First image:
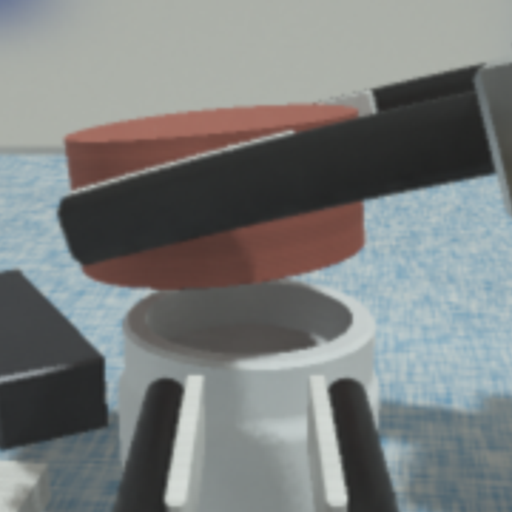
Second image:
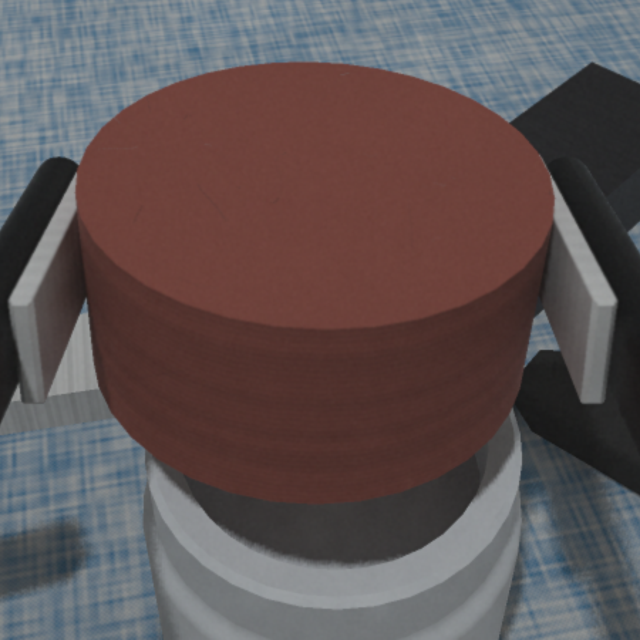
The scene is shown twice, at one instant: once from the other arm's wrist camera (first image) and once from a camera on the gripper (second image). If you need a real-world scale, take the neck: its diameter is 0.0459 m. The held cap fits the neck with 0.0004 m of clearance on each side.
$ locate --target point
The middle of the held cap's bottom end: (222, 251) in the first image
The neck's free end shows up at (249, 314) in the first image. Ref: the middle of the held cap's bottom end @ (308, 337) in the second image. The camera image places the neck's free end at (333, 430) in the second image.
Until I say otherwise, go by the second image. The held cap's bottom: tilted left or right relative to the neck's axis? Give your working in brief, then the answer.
Bottom at (308, 337)
20 mm back along its center line: (314, 197)
If it were straight, that would be at (308, 209)
The difference has a component of 6.2 px right
At about 9.43 px/mm, that's 6.2 / 9.43 = 0.7 mm
Its top leans asin(0.7 / 20) = 2° that way, so its bottom points left
Final answer: left
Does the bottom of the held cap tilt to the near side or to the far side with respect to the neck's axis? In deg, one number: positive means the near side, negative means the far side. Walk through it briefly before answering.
Bottom at (308, 337)
20 mm back along its center line: (314, 197)
If it were straight, that would be at (308, 209)
The difference has a component of 13.5 px to the far side
At about 6.2 px/mm, that's 13.5 / 6.2 = 2.2 mm
Its top leans asin(2.2 / 20) = 6° that way, so its bottom points to the near side
Final answer: 6
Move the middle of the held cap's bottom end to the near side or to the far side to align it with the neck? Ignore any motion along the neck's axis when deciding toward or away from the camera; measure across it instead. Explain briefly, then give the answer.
The second image: bottom at (308, 337), neck at (333, 430)
The first image: bottom at (222, 251), neck at (249, 314)
Let g be the gap along the axis, d the offset away from the second image's camera, and s the offset to the right in the second image
s ≈ -3.0 mm
In the second image it looks 10.6 mm out along the axis: 0.61 g + 0.79 d + 0.01 s = 10.6
In the first image it looks 11.1 mm out along the axis: 0.94 g + 0.11 d + 0.33 s = 11.1
Solving: g = 12.4 mm, d = 3.9 mm
Final answer: near side
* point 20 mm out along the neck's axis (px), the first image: (250, 207)
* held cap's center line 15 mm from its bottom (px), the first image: (214, 166)
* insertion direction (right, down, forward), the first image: [-0.01, 0.89, 0.46]
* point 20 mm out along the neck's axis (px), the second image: (335, 318)
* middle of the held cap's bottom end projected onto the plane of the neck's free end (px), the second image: (309, 404)
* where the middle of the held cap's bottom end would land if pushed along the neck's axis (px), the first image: (223, 317)
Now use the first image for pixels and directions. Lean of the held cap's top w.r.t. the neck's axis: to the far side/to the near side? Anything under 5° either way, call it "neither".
neither
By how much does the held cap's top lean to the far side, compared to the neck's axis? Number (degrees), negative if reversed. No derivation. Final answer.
4
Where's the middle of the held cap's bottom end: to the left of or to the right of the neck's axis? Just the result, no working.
left
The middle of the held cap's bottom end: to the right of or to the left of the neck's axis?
left
